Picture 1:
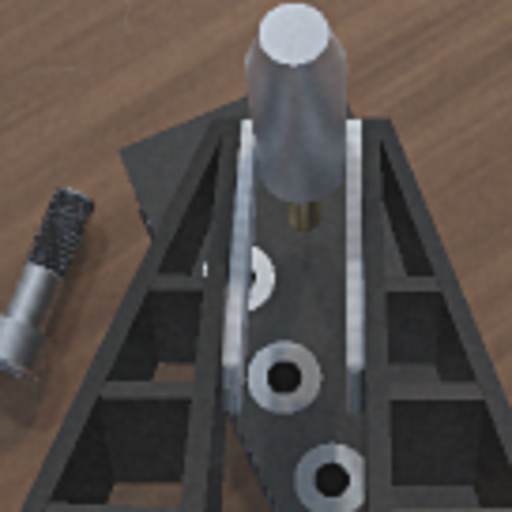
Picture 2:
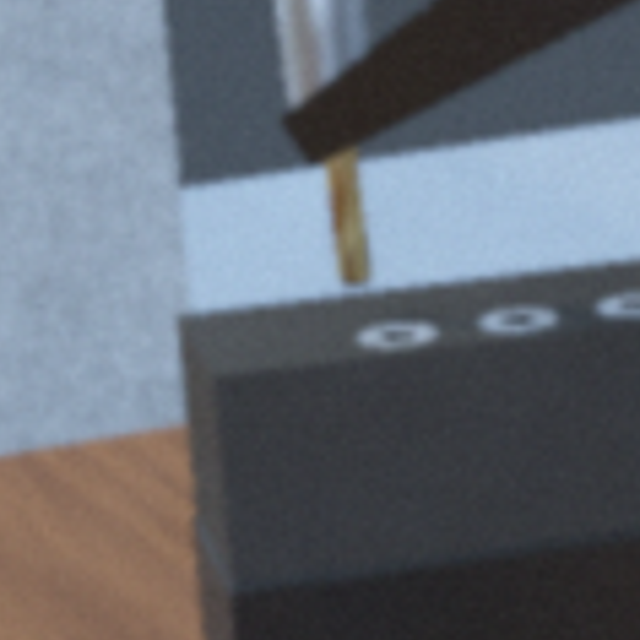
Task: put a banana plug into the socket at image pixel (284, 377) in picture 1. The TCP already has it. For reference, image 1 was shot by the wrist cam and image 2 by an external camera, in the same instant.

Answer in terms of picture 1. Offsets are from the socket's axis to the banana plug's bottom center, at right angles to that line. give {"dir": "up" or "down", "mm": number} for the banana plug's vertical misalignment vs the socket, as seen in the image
{"dir": "up", "mm": 19.2}

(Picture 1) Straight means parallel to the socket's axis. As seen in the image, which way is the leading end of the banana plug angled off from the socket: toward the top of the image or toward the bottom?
bottom

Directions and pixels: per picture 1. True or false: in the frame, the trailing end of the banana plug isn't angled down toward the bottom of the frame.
True

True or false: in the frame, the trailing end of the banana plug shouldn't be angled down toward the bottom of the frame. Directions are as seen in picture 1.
False

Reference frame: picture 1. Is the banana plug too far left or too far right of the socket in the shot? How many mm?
Right, 2.5 mm

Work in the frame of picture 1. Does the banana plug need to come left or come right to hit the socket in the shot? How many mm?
Left, 2.5 mm

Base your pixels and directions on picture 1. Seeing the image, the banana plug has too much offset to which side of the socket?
The right
